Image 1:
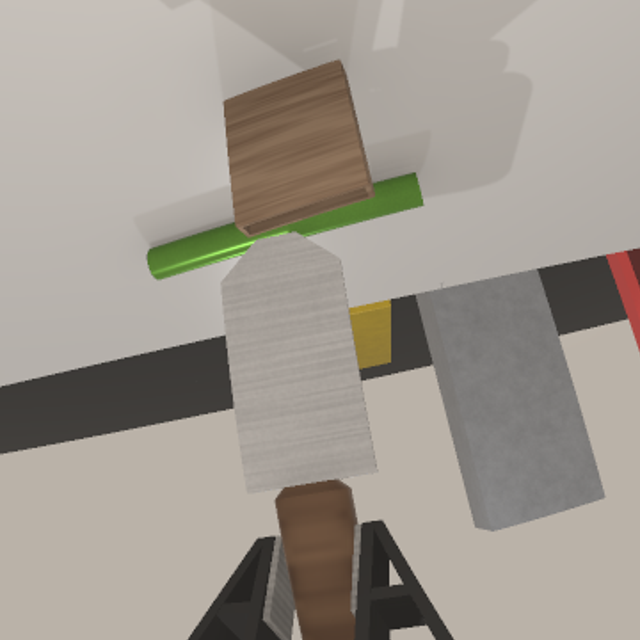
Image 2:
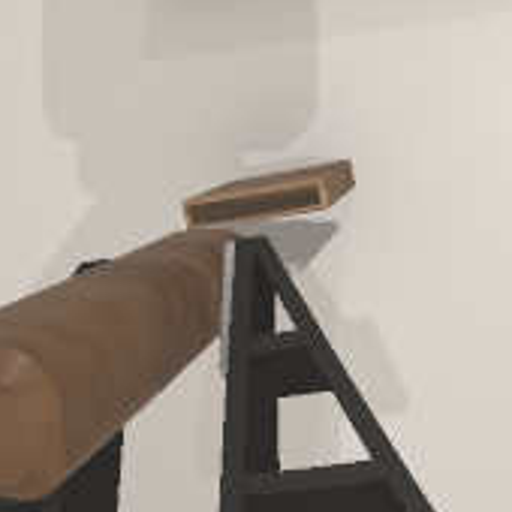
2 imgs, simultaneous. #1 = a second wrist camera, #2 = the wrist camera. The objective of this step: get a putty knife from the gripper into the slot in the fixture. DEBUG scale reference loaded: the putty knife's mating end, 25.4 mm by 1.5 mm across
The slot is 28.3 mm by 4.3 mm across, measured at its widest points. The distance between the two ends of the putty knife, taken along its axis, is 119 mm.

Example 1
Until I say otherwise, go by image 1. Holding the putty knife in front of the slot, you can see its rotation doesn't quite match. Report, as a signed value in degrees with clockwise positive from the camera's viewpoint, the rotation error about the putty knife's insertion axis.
+8 degrees
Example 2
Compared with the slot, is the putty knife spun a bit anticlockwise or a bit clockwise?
clockwise
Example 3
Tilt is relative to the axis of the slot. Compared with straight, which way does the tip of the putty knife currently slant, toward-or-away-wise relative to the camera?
Toward the camera
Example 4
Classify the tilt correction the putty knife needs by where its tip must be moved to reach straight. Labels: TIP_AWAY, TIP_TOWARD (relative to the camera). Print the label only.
TIP_AWAY
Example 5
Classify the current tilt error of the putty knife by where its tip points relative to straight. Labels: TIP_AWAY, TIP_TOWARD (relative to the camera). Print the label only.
TIP_TOWARD
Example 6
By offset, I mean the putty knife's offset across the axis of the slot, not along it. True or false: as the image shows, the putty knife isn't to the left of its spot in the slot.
False
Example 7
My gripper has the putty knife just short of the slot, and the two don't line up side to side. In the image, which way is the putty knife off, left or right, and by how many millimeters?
Left, 7 mm
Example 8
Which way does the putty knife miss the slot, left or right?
left
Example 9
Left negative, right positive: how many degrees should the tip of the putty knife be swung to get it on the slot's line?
-2°
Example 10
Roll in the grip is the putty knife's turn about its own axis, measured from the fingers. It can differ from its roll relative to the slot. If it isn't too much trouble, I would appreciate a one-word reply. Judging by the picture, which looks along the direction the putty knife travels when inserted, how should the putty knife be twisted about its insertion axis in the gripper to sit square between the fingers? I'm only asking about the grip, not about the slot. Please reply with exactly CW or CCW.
CCW
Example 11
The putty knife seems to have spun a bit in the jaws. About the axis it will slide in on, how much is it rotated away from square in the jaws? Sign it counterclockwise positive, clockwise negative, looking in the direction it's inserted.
-8°
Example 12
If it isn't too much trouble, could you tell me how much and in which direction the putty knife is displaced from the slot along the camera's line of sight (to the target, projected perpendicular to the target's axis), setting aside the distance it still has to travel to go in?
2 mm toward the camera
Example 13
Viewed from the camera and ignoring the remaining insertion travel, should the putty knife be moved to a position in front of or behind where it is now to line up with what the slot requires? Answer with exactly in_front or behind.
behind
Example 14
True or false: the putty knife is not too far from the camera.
True
